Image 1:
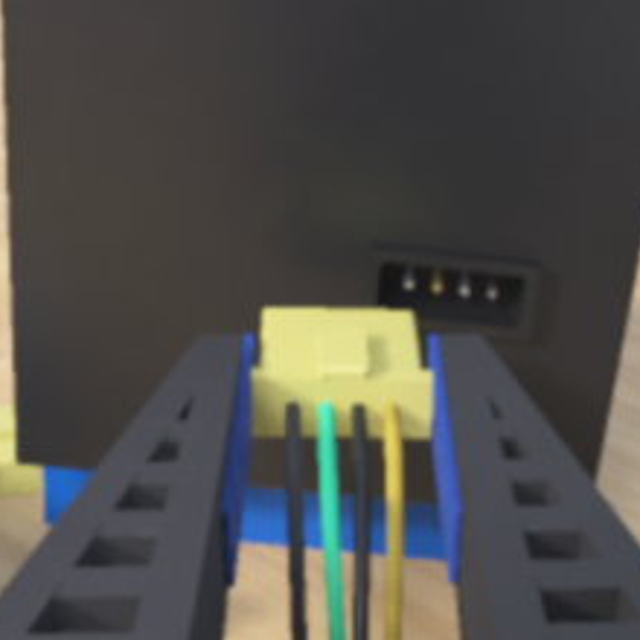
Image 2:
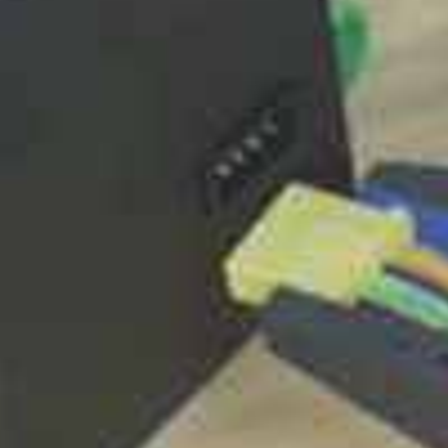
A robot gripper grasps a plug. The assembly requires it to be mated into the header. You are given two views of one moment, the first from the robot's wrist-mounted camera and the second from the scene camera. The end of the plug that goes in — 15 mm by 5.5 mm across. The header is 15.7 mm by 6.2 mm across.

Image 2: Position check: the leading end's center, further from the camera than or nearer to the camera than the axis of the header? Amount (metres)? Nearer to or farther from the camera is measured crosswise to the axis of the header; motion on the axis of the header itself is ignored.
nearer, 0.0065 m
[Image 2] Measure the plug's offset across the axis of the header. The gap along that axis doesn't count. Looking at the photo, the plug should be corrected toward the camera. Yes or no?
No
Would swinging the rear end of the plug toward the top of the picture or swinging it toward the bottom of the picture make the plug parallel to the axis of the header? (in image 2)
down
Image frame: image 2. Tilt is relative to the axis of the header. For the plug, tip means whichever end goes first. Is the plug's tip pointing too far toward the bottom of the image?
Yes
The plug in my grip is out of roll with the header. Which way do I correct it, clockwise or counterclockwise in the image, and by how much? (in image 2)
Clockwise, by 3°.
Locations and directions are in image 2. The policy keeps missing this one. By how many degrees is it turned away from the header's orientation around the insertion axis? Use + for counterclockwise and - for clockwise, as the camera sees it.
3°
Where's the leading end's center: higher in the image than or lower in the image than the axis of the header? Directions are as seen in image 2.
lower
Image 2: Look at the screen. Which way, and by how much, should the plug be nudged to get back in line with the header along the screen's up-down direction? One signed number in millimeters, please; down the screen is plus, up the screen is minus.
-9.4 mm
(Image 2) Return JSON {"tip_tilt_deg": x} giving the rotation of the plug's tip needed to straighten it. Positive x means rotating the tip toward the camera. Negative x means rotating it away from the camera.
{"tip_tilt_deg": -3}
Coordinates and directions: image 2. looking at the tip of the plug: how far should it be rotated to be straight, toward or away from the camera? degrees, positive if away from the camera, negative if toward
+3°
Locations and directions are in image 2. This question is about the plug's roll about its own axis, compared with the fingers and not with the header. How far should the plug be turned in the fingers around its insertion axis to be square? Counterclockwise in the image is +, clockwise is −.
2°
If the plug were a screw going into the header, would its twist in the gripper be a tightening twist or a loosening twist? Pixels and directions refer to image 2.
It would be a tightening twist of 2 degrees.
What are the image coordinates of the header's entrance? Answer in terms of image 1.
[450, 295]
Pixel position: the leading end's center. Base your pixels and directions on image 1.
[338, 332]
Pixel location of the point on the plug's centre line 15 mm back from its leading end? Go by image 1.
[342, 404]
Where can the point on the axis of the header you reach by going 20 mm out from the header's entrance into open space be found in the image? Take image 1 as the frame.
[451, 382]
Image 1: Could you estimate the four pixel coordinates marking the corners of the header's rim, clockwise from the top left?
[380, 261], [527, 277], [519, 329], [374, 314]
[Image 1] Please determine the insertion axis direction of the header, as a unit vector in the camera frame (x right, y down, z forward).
[-0.03, -0.48, 0.88]
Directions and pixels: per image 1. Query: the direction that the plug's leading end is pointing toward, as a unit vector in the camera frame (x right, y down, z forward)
[-0.12, -0.49, 0.86]
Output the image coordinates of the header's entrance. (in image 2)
[258, 153]
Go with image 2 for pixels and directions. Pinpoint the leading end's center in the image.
[261, 239]
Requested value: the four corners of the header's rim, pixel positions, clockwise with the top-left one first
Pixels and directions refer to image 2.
[214, 169], [293, 97], [300, 137], [222, 209]
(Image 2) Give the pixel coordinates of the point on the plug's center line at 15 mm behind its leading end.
[371, 273]
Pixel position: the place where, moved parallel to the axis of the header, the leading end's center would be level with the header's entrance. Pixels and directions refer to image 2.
[202, 215]
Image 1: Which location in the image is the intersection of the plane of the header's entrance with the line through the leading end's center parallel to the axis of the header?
[343, 296]
